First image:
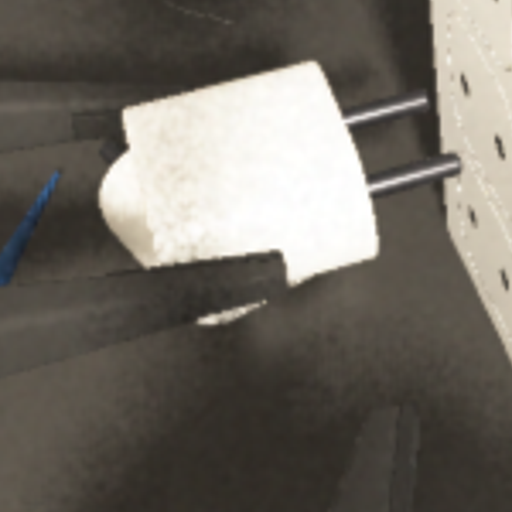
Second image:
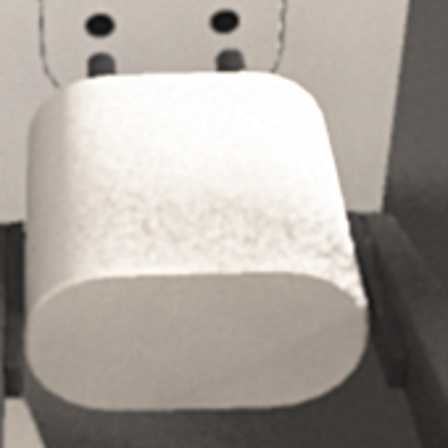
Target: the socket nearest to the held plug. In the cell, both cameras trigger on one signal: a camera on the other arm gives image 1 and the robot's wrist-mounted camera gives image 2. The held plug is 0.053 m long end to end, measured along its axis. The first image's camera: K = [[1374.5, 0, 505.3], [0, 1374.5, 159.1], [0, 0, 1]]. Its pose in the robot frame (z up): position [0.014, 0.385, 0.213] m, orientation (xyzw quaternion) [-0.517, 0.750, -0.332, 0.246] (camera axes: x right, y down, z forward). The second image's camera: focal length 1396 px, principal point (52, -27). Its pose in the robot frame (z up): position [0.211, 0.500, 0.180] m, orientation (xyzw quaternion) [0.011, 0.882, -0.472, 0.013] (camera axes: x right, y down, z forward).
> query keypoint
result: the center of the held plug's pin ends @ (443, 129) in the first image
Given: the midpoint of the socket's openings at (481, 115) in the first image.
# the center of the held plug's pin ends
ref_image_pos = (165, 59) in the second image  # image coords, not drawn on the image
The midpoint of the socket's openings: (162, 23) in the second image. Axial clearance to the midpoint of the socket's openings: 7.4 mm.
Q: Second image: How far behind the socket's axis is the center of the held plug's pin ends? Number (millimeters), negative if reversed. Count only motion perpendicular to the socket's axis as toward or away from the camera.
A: +1.2

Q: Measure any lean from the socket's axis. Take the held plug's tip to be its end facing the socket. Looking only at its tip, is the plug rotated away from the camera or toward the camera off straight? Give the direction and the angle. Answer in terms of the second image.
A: Toward the camera, 2°
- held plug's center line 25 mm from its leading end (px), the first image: (307, 166)
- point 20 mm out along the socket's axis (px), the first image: (375, 142)
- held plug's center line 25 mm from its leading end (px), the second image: (177, 176)
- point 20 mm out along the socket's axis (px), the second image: (172, 107)
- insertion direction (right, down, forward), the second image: [-0.01, -0.55, 0.83]
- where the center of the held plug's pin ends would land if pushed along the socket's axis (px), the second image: (161, 30)
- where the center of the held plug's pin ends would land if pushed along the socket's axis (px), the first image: (481, 120)
